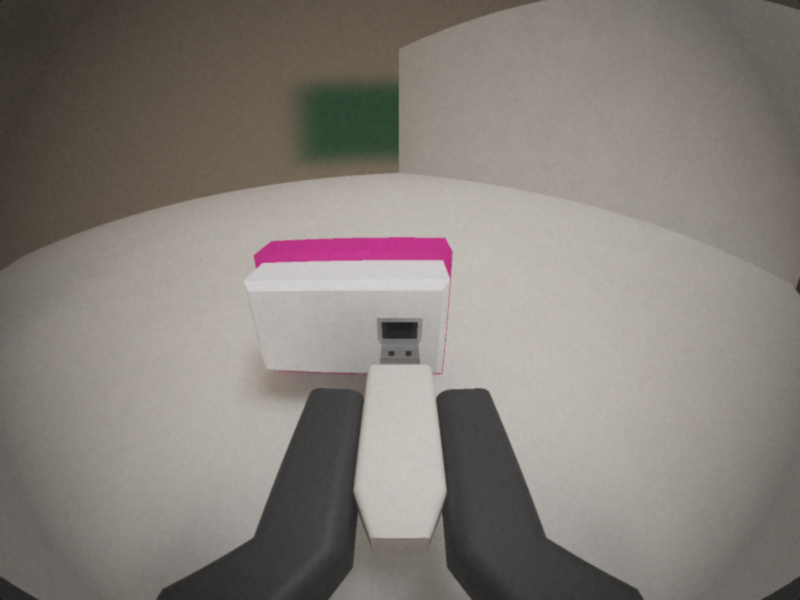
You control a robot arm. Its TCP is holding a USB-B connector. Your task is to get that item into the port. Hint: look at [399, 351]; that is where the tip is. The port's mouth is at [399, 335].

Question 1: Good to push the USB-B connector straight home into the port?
Yes. It's lined up and straight, so push it straight in.

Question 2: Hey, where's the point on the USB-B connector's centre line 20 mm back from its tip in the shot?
[399, 416]

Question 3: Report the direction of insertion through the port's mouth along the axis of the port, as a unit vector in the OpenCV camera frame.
[0.00, -0.45, 0.89]

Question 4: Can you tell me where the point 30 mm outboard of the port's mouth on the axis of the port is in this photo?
[400, 431]

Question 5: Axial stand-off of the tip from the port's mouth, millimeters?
6.6 mm

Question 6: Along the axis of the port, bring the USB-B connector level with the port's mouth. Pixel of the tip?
[399, 335]
